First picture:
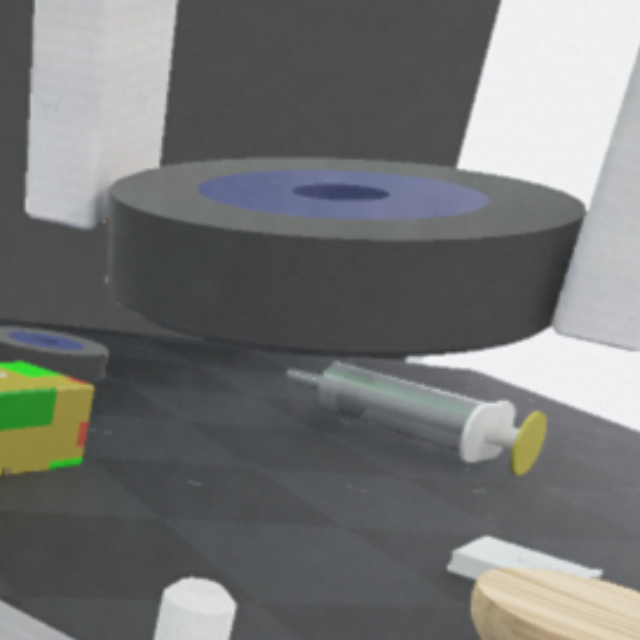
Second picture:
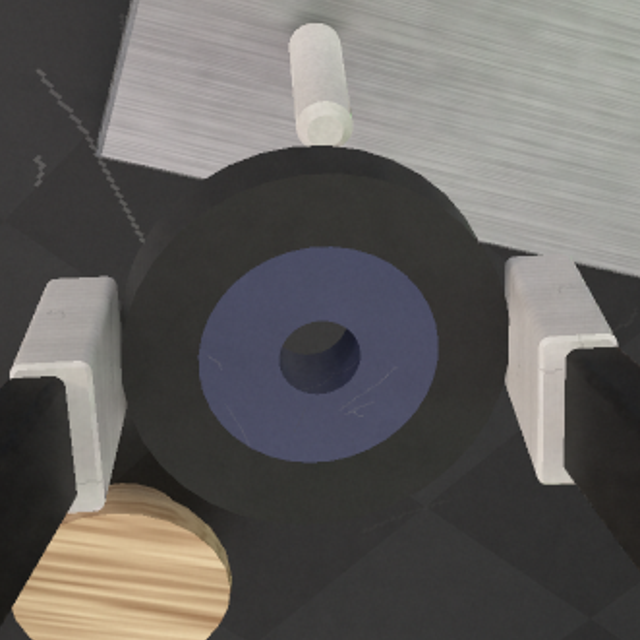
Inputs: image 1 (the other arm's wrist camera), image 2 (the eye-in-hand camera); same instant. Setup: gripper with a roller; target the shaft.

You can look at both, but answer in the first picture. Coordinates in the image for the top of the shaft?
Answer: (202, 587)
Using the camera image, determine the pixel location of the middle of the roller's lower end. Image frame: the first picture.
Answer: (328, 295)
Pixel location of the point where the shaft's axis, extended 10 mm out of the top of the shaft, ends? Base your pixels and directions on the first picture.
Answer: (220, 502)
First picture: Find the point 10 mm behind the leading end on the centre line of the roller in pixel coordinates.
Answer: (339, 197)
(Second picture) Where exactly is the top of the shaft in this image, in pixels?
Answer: (325, 131)
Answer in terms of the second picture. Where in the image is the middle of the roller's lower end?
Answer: (309, 319)
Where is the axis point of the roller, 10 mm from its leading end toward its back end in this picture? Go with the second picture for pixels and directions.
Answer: (319, 355)
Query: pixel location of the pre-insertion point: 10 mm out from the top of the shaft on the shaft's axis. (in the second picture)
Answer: (329, 166)
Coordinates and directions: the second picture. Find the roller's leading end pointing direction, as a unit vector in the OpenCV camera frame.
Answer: [-0.17, -0.39, 0.91]
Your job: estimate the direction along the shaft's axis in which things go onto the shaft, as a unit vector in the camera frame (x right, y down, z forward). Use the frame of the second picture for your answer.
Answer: [-0.10, -0.54, 0.83]
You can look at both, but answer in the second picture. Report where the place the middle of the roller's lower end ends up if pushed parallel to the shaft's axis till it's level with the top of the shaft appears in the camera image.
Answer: (298, 188)
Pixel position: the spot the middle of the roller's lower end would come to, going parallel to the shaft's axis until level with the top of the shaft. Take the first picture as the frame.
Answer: (261, 577)
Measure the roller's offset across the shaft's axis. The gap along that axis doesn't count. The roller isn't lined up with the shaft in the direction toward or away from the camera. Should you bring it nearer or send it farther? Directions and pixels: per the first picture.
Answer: Nearer
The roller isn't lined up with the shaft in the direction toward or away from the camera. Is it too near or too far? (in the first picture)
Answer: Too far
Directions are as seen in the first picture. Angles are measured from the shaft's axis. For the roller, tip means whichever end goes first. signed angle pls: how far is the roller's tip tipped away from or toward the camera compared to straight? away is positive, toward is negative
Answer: +8°
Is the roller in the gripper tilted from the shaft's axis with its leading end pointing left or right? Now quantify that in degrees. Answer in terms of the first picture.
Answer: 7° right
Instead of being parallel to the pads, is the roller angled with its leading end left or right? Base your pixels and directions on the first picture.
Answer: Right
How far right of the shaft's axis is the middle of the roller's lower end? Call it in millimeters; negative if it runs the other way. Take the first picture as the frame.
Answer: 6
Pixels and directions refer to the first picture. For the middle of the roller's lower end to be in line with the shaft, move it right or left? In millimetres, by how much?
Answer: 6 mm left
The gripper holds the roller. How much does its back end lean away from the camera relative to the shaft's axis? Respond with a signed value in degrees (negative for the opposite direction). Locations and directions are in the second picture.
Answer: -9
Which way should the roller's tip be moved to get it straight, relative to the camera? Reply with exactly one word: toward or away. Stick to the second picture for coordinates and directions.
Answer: toward
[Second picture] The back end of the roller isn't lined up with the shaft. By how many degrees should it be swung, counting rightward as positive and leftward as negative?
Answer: -5°
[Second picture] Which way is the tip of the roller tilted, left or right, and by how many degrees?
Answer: Left, 5 degrees
